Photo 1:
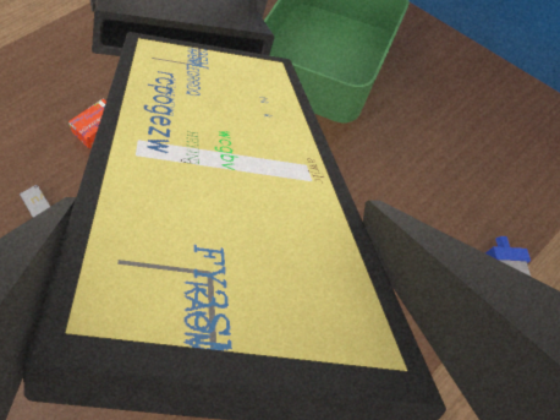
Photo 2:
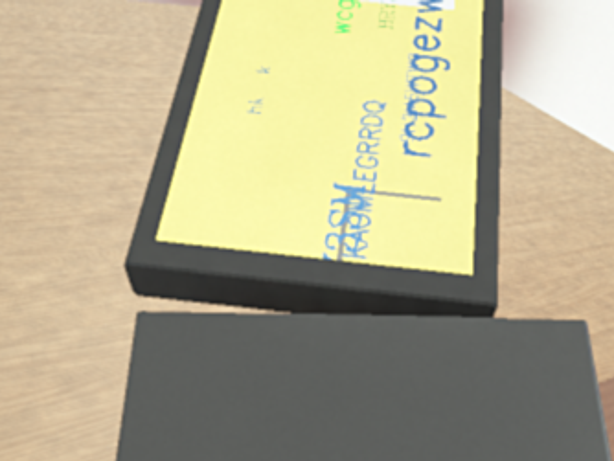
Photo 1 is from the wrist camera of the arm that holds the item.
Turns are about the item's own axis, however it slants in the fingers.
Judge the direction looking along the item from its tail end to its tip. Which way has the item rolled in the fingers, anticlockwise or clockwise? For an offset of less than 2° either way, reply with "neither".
Clockwise

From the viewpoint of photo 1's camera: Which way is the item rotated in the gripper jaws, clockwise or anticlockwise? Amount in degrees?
Clockwise, 9°

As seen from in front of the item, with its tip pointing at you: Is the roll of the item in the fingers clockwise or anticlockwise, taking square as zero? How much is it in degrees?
Anticlockwise, 9°
